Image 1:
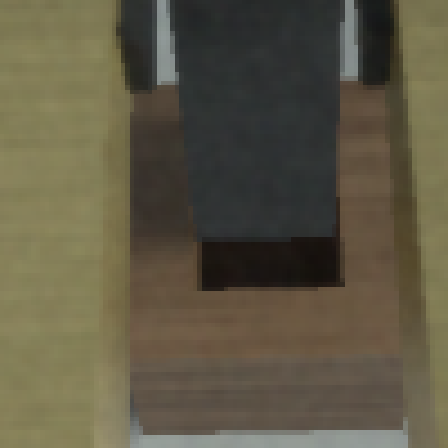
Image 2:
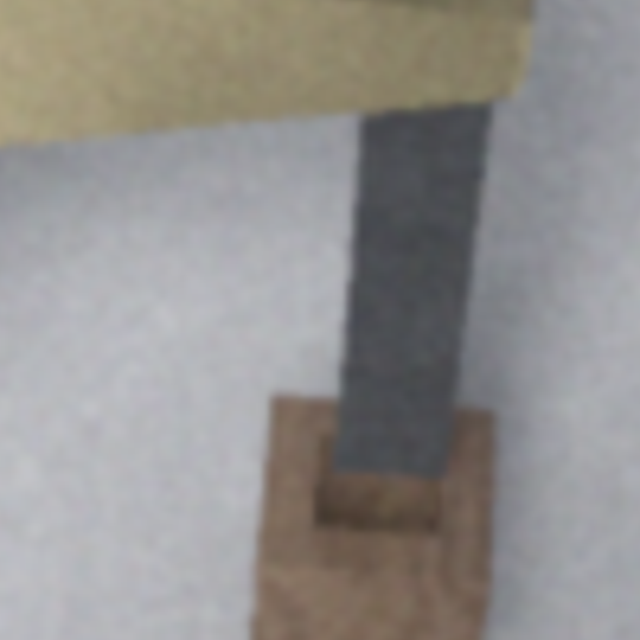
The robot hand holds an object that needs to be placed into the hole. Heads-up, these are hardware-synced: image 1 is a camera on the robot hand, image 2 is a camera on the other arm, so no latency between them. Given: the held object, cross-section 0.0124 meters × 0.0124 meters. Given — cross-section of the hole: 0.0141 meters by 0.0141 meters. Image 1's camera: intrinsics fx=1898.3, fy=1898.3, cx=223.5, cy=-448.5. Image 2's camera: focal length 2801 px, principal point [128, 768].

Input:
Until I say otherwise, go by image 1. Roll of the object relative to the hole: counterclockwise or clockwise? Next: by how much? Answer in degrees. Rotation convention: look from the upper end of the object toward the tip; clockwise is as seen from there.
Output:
0.0°

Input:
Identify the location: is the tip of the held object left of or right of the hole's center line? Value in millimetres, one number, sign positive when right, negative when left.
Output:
-0.1

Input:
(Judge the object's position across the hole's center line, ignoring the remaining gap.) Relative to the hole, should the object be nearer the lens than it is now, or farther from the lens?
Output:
Nearer

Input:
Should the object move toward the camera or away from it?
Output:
toward
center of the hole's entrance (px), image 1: [265, 212]
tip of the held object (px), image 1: [263, 171]
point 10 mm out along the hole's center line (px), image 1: [263, 172]
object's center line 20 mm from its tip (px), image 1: [259, 80]
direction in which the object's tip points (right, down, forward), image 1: [0.03, 0.63, 0.78]
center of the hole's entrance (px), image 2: [378, 484]
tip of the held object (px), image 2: [391, 434]
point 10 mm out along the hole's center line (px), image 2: [384, 422]
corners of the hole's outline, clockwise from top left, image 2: [319, 434], [443, 443], [438, 536], [311, 526]
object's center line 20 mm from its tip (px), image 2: [405, 302]
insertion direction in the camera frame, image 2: [0.00, 0.60, 0.80]
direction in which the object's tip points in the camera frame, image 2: [0.00, 0.60, 0.80]
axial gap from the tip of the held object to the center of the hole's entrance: 8.2 mm
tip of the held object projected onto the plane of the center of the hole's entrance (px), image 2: [385, 484]
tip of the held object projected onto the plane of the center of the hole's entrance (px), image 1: [264, 203]
